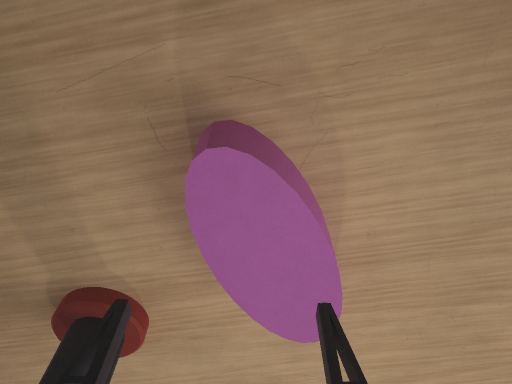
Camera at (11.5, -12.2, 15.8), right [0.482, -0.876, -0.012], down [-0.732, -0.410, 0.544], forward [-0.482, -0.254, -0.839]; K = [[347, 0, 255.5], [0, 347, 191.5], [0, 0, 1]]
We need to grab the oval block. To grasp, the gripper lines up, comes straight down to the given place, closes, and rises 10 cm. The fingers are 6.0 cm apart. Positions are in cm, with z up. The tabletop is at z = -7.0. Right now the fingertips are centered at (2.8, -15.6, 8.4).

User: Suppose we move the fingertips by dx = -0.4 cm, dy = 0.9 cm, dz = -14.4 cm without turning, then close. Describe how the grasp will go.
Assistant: It slips out as the fingers close.

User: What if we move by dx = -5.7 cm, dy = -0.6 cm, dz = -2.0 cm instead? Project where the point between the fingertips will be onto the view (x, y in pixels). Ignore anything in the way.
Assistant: (184, 346)

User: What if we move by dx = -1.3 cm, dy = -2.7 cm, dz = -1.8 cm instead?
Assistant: (274, 309)
